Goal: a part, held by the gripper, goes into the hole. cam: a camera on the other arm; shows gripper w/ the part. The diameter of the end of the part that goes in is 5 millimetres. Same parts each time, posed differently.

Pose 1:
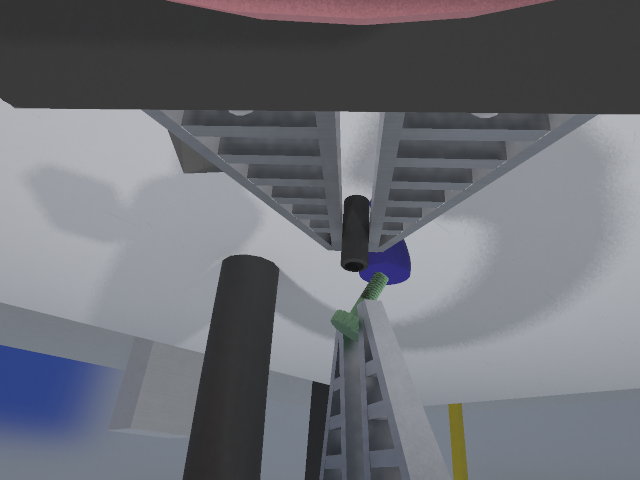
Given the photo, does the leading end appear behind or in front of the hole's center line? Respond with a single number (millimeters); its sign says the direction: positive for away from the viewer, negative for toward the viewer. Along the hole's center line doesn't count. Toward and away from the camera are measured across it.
3.1

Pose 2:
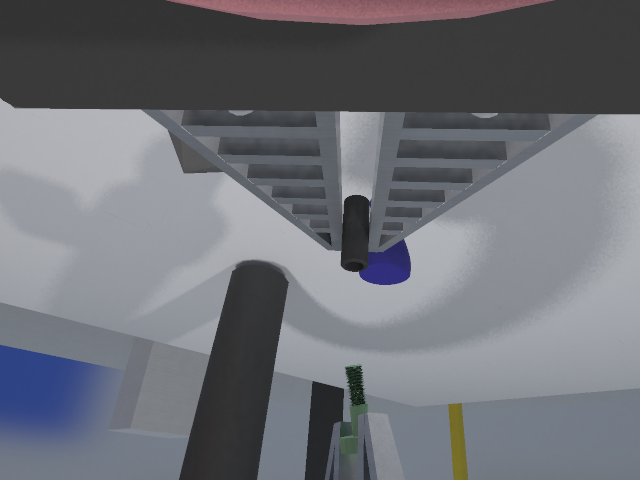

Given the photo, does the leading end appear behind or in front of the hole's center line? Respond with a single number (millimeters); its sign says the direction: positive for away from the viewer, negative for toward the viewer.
-1.6

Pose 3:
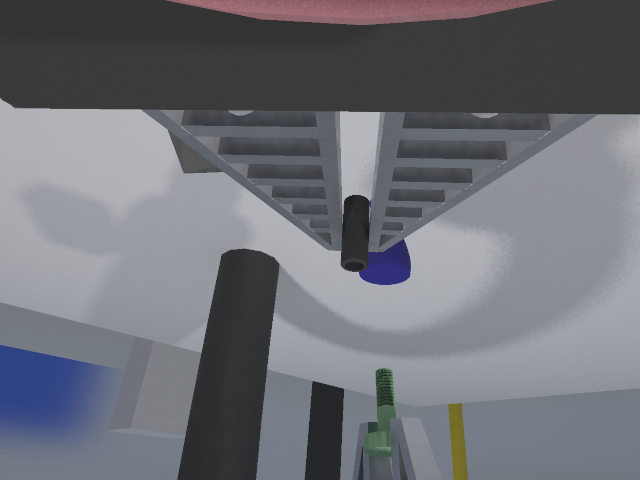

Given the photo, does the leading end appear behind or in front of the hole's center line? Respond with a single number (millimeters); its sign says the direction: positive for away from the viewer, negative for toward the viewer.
3.5

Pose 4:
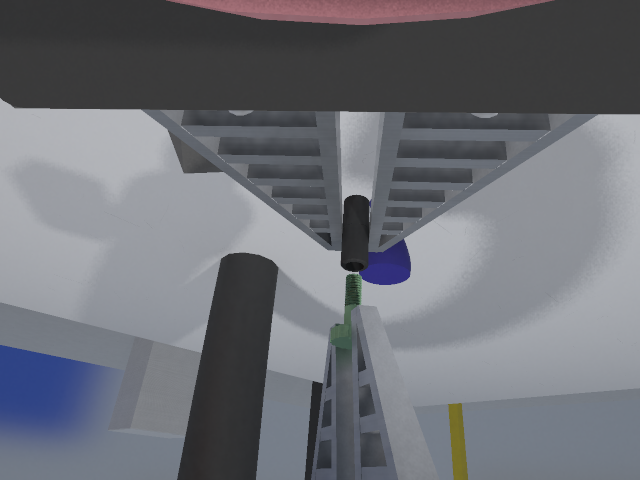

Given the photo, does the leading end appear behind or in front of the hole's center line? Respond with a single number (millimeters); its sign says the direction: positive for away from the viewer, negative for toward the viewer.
0.0

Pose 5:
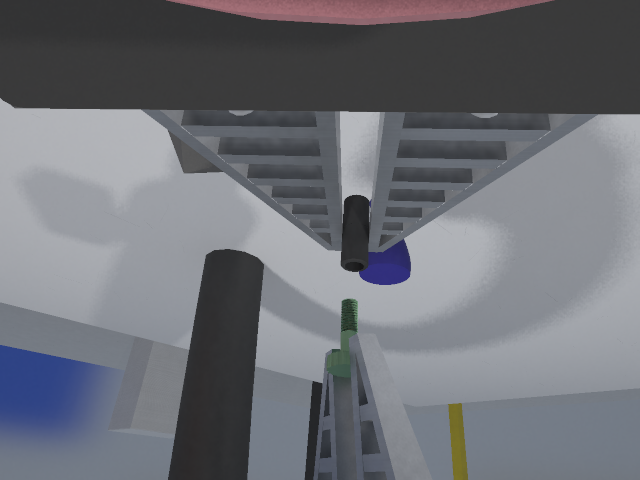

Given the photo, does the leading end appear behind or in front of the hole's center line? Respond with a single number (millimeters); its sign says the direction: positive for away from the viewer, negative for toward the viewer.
0.7

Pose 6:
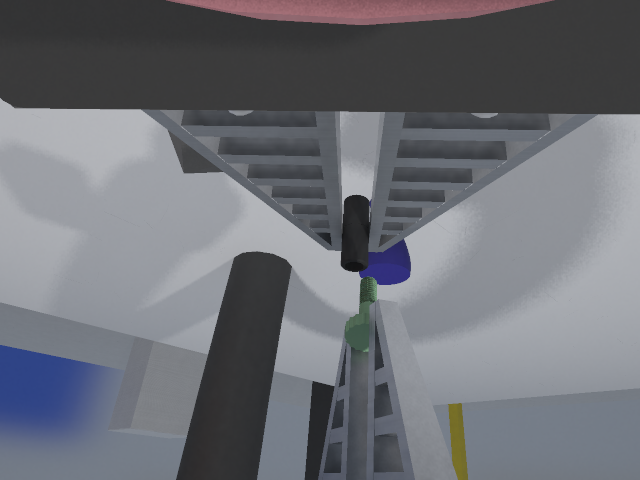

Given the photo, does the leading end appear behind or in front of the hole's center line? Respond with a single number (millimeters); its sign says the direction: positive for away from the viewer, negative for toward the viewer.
-1.0
